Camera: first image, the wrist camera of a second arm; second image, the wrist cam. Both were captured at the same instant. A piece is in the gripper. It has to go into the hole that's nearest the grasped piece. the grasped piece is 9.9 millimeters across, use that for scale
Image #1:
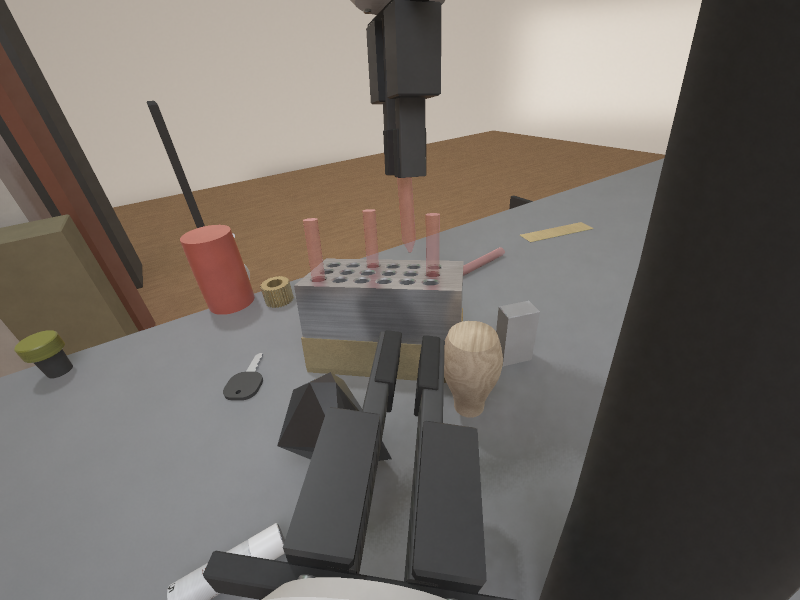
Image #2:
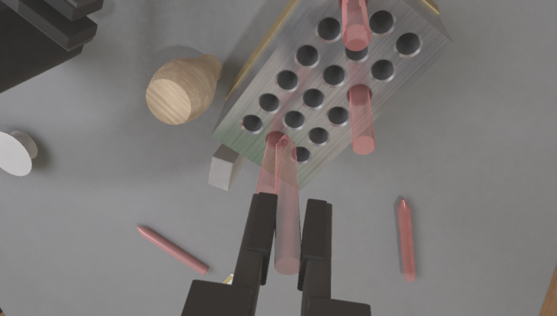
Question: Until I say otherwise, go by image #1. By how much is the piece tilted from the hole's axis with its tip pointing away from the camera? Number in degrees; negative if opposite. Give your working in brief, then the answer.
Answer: If it were straight, the piece would be seen about 74° from end-on
It's seen about 80° from end-on
Its tail end leans 80 - 74 = 6° away from the camera, so its tip points toward the camera
Answer: -6
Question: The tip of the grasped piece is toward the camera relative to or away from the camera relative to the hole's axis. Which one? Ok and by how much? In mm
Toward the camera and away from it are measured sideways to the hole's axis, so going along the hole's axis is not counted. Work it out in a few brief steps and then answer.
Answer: Image #1: tip at (410, 252), hole at (410, 273)
Image #2: tip at (285, 136), hole at (294, 120)
Let g be the gap along the axis, d the offset away from image #1's camera, and s the offset to the right in image #1
s ≈ 0.0 mm
In image #1 it looks 15.6 mm out along the axis: 0.94 g + 0.34 d = 15.6
In image #2 it looks -3.1 mm across the axis (right is positive): 0.94 d - 0.33 s = -3.1
Solving: g = 17.8 mm, d = -3.3 mm
Answer: Toward, 3.3 mm
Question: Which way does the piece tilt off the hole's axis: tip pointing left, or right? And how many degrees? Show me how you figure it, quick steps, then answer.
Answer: Tip at (410, 252)
50 mm back along its center line: (404, 179)
If it were straight, that would be at (407, 180)
The difference has a component of 3.4 px left
At about 1.47 px/mm, that's 3.4 / 1.47 = 2.3 mm
Its tail end leans asin(2.3 / 50) = 3° that way, so its tip points right
Answer: Right, 3°
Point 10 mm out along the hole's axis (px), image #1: (410, 260)
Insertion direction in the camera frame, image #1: [0.04, 0.91, 0.40]
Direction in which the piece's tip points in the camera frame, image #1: [0.08, 0.95, 0.31]
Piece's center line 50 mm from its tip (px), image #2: (287, 206)
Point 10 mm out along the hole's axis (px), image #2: (292, 130)
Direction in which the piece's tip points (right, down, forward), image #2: [0.00, -0.61, 0.79]
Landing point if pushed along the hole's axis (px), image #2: (288, 118)
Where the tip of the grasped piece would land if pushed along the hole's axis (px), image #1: (410, 275)
